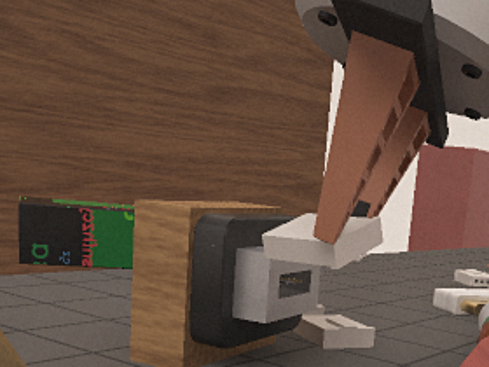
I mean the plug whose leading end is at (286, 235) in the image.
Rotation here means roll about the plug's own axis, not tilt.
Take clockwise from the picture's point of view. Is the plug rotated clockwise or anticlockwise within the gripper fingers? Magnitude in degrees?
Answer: 29° anticlockwise
